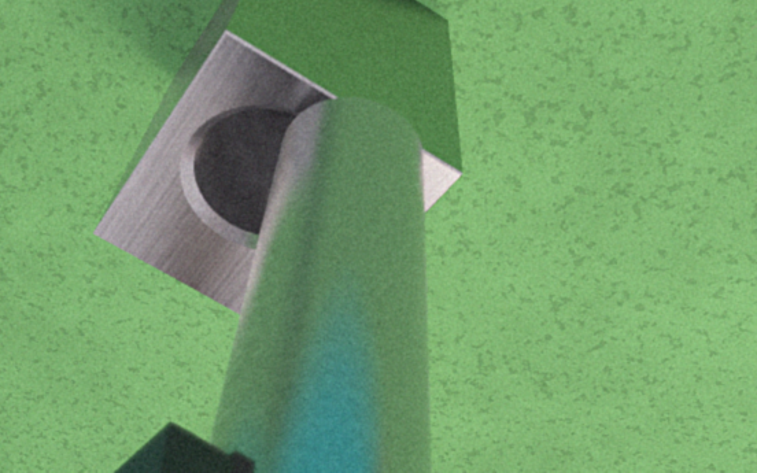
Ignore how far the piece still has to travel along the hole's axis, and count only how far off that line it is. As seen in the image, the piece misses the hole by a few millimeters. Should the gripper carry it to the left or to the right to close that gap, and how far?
To the left, 13.7 mm
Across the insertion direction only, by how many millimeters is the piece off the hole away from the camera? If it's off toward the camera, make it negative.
-10.7 mm
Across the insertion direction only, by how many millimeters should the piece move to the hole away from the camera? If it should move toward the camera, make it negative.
+10.7 mm
